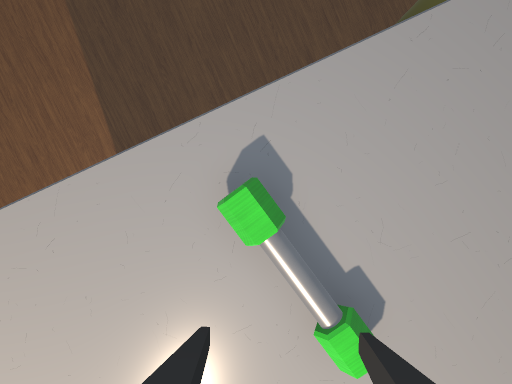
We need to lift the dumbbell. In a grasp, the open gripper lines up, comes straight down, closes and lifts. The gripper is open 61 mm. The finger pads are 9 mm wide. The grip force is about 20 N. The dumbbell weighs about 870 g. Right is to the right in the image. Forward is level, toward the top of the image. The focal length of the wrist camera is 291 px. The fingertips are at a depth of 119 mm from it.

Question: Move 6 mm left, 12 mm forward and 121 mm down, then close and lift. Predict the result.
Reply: The fingers miss it, and close on air.

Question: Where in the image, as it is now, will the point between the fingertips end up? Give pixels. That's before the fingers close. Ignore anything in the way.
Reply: (264, 237)

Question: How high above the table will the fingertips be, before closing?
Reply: 44 mm

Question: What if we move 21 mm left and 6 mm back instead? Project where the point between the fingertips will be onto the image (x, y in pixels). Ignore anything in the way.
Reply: (233, 351)

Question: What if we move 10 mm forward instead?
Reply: (284, 314)

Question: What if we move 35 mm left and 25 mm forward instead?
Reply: (199, 280)
